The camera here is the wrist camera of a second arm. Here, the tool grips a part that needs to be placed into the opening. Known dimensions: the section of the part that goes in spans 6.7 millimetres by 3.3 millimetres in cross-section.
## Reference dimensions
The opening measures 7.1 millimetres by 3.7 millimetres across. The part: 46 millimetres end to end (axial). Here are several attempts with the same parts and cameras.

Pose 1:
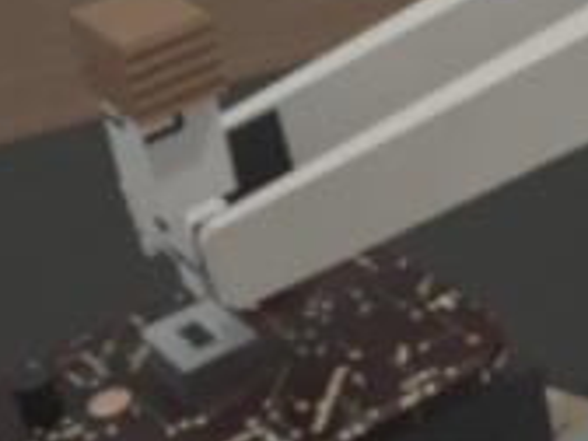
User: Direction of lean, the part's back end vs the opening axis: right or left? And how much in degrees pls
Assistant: 1 degree right
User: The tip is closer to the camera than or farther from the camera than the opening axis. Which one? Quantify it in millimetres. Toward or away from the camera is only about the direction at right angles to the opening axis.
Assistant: 2.7 mm farther
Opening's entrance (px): (198, 333)
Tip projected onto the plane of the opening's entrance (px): (212, 319)
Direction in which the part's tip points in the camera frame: [0.12, 0.86, 0.50]

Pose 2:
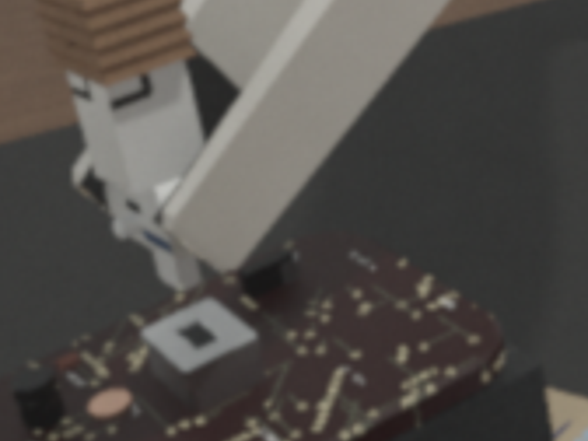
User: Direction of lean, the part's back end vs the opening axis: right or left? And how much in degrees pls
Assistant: 1 degree right
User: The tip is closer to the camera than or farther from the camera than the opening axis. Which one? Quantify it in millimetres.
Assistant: 3.7 mm closer
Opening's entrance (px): (198, 333)
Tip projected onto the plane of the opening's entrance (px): (199, 346)
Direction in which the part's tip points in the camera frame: [0.17, 0.91, 0.38]

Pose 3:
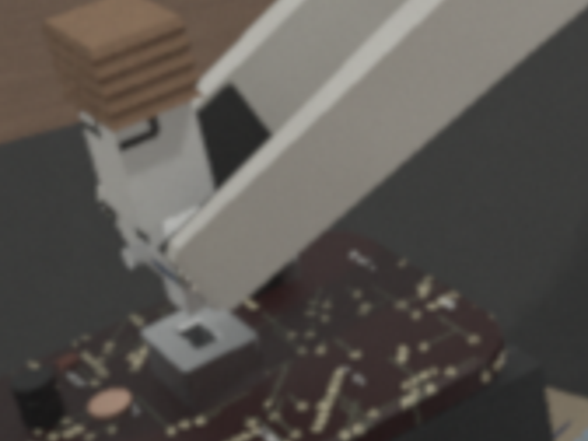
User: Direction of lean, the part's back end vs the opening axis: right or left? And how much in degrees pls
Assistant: 0 degrees
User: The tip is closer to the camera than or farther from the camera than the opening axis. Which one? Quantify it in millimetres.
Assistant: 0.0 mm
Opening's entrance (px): (198, 333)
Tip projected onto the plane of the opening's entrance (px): (198, 333)
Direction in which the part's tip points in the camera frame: [0.16, 0.88, 0.45]

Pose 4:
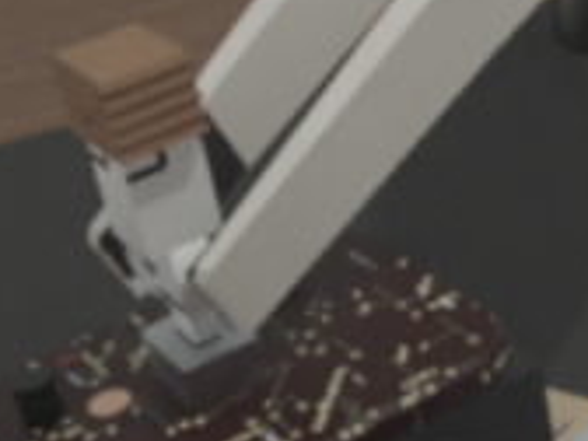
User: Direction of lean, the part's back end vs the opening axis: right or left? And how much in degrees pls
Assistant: 0 degrees
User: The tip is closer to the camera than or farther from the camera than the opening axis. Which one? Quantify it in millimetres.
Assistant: 0.1 mm farther
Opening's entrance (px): (198, 333)
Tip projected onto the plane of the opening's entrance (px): (196, 333)
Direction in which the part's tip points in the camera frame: [0.16, 0.88, 0.45]

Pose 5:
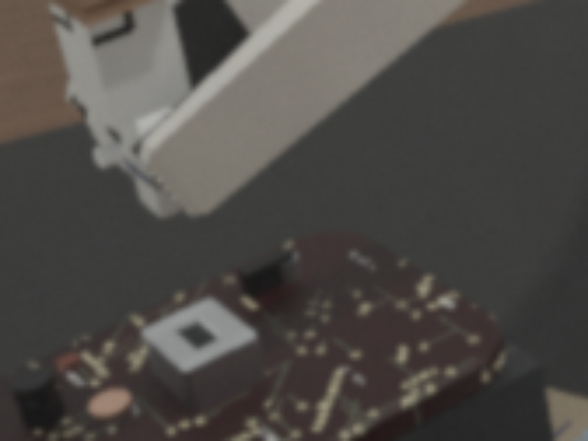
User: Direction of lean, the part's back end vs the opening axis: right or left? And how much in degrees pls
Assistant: 1 degree right
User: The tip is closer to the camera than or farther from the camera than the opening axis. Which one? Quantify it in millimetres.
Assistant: 0.0 mm
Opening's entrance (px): (198, 333)
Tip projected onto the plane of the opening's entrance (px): (197, 333)
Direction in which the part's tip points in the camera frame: [0.12, 0.85, 0.51]

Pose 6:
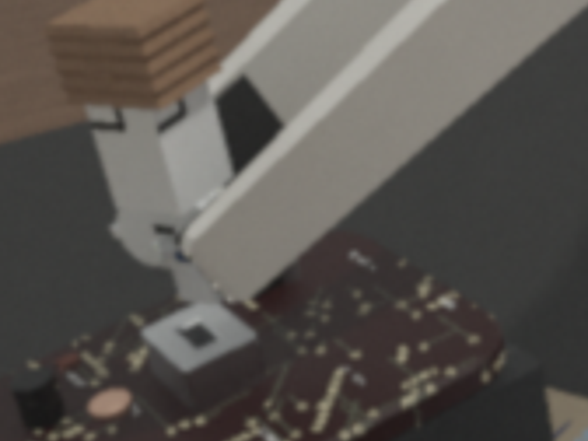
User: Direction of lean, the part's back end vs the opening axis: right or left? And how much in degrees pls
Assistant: 1 degree left
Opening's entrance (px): (198, 333)
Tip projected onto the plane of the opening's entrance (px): (214, 330)
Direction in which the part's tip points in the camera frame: [0.18, 0.89, 0.41]

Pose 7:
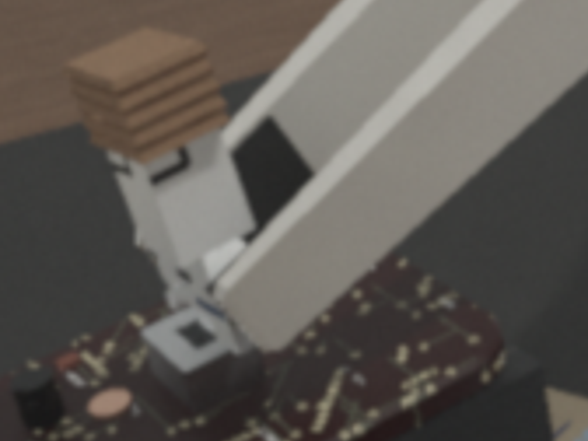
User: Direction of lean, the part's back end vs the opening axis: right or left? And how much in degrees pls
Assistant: 5 degrees left
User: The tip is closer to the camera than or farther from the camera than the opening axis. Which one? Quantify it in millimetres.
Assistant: 9.5 mm closer
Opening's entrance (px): (198, 333)
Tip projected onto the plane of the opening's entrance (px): (242, 356)
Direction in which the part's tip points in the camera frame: [0.26, 0.89, 0.38]
